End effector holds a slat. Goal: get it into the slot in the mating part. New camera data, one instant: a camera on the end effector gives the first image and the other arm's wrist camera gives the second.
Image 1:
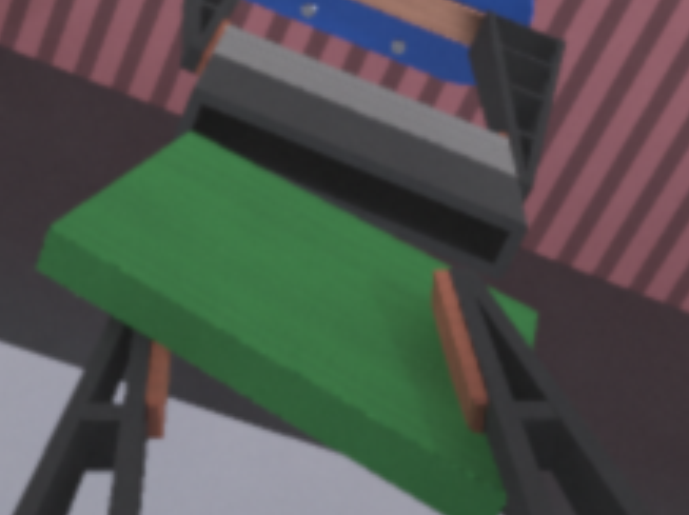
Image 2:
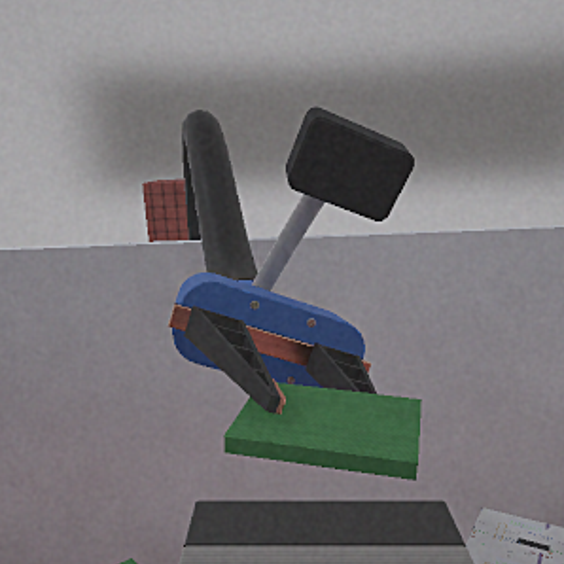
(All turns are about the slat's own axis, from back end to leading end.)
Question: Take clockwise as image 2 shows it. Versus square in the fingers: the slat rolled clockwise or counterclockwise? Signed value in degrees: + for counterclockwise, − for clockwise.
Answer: 21

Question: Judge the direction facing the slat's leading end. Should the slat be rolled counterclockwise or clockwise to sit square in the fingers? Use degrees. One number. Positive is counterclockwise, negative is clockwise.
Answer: -21

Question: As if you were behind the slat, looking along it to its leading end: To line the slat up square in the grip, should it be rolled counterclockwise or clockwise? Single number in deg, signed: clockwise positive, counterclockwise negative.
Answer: -21

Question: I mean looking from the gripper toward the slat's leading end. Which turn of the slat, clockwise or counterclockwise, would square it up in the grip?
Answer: counterclockwise
